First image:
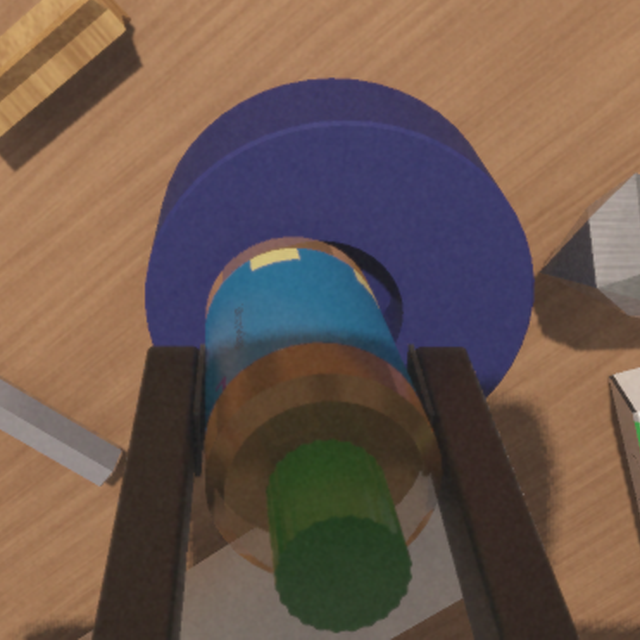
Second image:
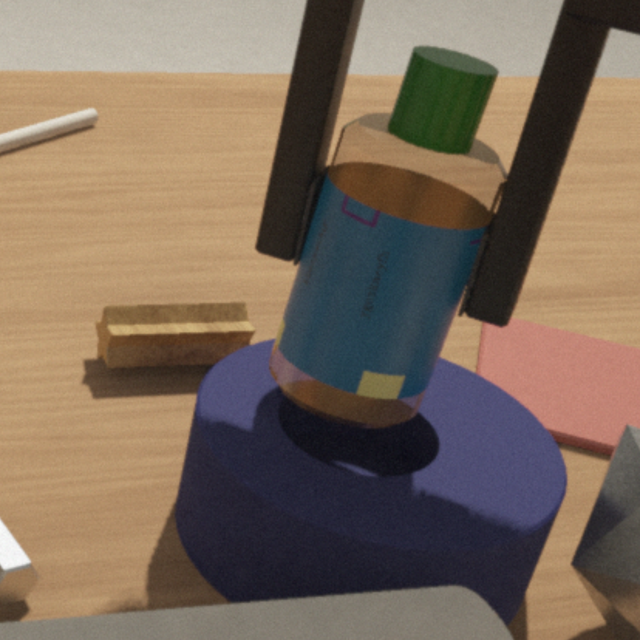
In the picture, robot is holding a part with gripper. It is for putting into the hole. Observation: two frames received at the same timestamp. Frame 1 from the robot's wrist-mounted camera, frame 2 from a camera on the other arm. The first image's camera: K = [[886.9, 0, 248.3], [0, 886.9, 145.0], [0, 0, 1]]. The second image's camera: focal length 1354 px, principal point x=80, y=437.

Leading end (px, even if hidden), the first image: x=289, y=310
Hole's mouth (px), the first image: x=318, y=316
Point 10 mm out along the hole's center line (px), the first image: x=323, y=352
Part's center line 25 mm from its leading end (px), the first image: x=306, y=396
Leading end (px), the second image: x=340, y=393
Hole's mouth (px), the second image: x=358, y=427
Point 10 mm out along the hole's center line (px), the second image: x=373, y=376
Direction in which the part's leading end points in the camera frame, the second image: [-0.20, 0.84, 0.50]
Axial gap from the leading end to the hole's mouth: 3.3 mm
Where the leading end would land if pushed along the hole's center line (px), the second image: x=335, y=409
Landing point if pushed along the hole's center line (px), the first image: x=288, y=299
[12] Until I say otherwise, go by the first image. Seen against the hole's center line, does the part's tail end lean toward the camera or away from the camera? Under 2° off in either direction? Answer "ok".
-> Toward
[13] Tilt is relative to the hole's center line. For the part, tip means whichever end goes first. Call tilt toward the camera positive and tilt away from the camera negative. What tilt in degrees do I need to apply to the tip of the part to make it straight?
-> +6°
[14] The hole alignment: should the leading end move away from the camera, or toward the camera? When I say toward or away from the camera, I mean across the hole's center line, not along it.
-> Away
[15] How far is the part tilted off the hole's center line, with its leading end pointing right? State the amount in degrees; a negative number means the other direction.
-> -3
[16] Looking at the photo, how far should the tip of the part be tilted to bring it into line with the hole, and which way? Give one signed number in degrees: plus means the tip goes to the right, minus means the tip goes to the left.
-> 3°
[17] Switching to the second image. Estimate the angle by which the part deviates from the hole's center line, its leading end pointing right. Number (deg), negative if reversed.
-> -4
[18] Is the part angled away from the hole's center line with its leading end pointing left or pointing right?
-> Left
